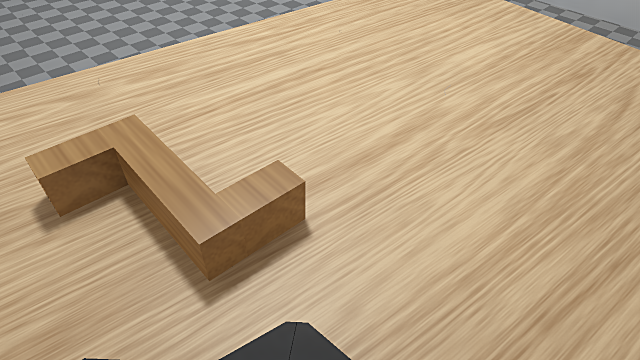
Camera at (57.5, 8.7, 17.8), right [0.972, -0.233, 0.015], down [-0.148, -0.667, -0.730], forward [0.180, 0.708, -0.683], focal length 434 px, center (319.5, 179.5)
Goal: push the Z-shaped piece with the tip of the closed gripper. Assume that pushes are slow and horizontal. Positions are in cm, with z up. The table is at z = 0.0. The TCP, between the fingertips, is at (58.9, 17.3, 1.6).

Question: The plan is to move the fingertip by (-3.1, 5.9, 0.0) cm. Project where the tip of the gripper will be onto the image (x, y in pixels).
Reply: (211, 230)

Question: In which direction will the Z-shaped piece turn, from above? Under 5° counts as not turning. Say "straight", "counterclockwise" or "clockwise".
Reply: straight
